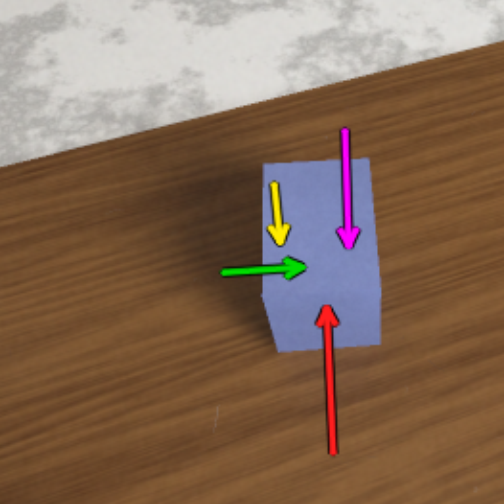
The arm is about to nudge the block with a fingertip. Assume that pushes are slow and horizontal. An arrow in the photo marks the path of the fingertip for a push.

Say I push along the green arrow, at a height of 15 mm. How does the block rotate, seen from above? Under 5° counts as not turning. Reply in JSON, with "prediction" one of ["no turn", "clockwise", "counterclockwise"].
{"prediction": "no turn"}
